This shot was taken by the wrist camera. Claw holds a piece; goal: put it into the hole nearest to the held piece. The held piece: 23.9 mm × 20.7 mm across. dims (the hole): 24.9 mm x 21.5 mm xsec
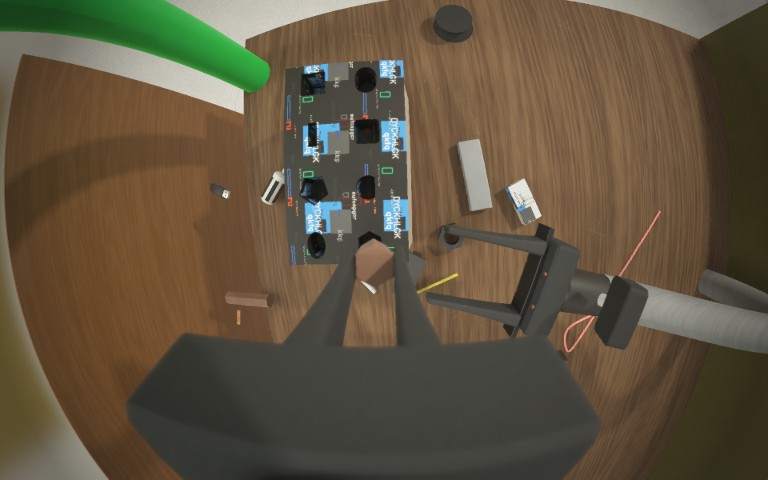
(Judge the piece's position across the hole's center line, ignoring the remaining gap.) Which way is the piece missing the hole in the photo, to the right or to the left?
It's missing it to the right.

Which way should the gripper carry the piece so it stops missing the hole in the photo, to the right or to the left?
It should carry it to the left.

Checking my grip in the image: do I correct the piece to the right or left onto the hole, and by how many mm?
Left, 4.4 mm

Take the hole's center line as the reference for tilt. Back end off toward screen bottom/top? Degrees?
Toward screen top, 7°

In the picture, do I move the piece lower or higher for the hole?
Move it higher in the picture.

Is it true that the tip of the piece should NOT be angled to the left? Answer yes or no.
yes
